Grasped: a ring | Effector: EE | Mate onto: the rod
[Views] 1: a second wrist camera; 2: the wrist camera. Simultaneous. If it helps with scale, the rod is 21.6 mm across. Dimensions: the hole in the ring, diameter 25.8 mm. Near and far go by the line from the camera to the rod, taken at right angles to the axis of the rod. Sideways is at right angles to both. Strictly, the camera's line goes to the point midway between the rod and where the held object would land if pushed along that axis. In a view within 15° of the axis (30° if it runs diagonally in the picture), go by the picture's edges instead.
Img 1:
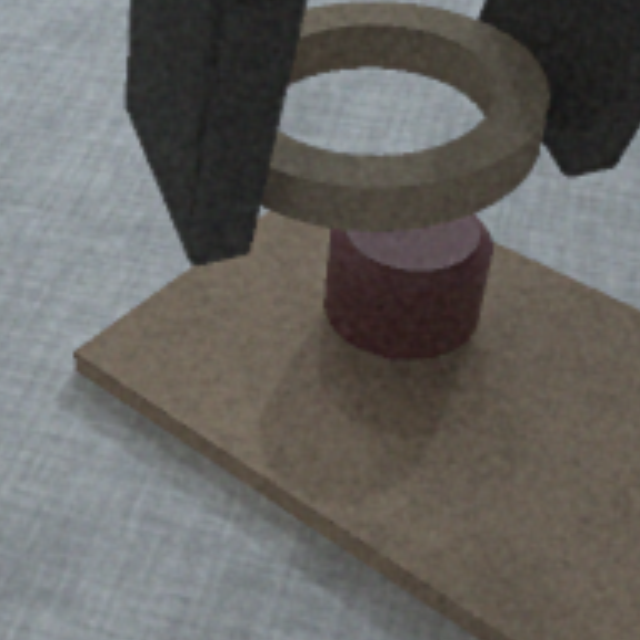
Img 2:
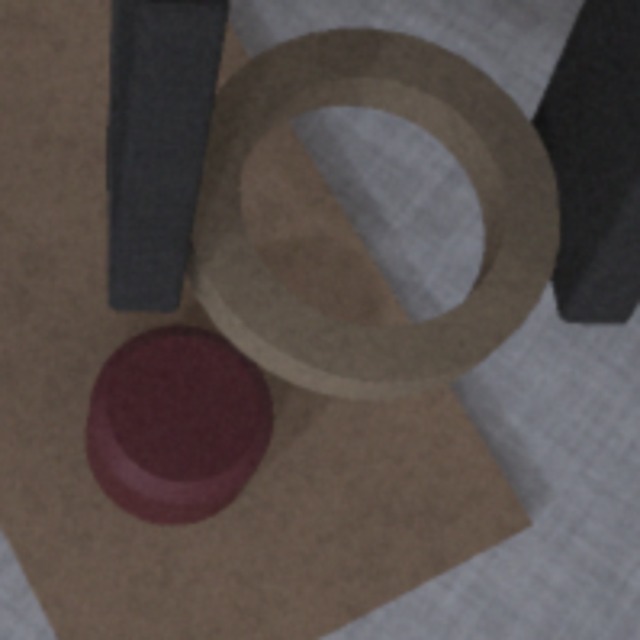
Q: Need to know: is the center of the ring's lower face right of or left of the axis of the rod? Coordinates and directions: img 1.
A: Left
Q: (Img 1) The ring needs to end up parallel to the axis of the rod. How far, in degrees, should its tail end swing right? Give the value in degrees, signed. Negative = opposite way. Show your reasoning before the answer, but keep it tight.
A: Bottom at (369, 130)
10 mm back along its center line: (374, 51)
If it were straight, that would be at (377, 51)
The difference has a component of 3.4 px left
At about 9.63 px/mm, that's 3.4 / 9.63 = 0.4 mm
Its tail end leans asin(0.4 / 10) = 2° that way, so its bottom points right
Final answer: 2
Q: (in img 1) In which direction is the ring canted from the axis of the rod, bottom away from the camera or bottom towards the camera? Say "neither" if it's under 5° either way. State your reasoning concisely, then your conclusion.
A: If it were straight, the ring would be seen about 56° from end-on
It's seen about 56° from end-on
Its tail end leans 56 - 56 = 0°
Final answer: neither
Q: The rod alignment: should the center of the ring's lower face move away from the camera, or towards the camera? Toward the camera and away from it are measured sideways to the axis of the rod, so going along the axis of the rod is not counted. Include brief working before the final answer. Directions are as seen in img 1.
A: Img 1: bottom at (369, 130), rod at (412, 228)
Img 2: bottom at (357, 224), rod at (183, 407)
Let g be the gap along the axis, d the offset away from img 1's camera, and s the offset to the right in img 1
s ≈ -6.6 mm
In img 1 it looks 10.2 mm out along the axis: 0.79 g + 0.61 d + 0.01 s = 10.2
In img 2 it looks 23.1 mm out along the axis: 0.31 g - 0.94 d + 0.17 s = 23.1
Solving: g = 26.2 mm, d = -17.1 mm
Final answer: Away
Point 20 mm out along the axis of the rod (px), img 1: (430, 100)
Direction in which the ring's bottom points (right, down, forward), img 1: [0.09, 0.73, 0.68]
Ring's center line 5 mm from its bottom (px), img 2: (371, 202)
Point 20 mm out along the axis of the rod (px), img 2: (205, 351)
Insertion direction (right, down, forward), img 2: [-0.03, 0.26, 0.96]
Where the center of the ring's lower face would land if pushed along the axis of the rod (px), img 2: (305, 316)
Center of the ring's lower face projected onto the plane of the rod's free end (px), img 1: (349, 306)
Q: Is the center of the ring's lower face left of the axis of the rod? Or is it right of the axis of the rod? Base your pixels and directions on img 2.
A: Right
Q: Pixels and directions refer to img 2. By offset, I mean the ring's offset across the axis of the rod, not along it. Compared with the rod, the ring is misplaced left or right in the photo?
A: Right
